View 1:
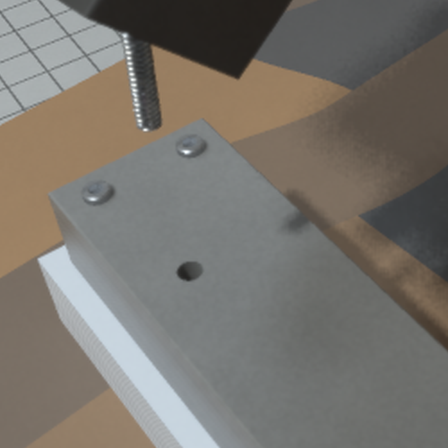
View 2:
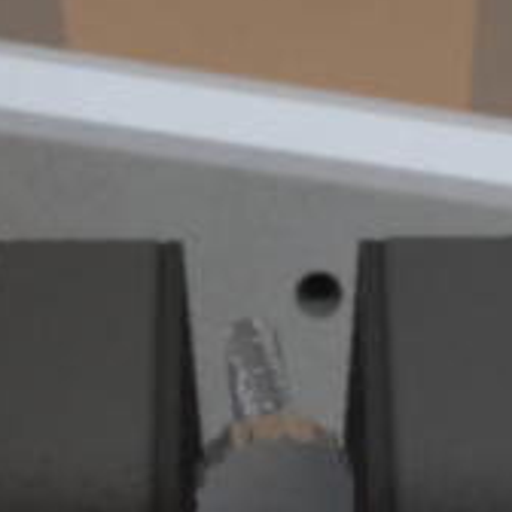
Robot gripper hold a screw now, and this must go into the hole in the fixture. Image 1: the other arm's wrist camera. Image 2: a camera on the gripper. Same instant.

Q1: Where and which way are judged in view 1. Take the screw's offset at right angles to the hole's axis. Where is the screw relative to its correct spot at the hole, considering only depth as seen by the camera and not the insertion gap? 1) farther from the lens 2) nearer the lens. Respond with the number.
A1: 2

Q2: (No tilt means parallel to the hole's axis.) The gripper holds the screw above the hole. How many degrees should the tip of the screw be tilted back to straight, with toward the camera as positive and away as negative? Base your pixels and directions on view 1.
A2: -5°

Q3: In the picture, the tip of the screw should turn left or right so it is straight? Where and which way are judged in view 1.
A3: right

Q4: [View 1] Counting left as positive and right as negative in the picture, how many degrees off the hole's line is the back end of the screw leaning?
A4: -3°
